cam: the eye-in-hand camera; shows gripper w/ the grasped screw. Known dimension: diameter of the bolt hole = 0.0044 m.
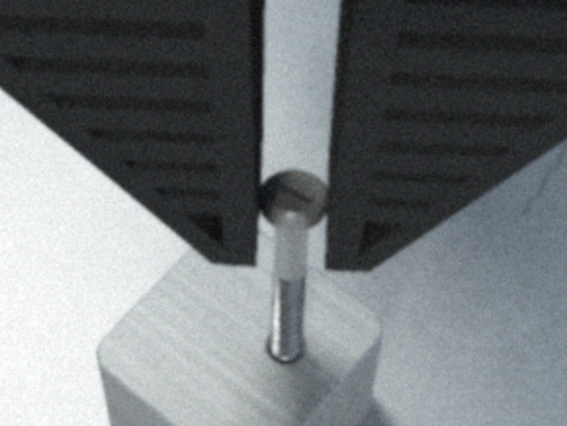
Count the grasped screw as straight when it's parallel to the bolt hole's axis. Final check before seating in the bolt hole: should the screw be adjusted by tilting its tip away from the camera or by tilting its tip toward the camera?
It should be adjusted by tilting its tip 12° away from the camera.
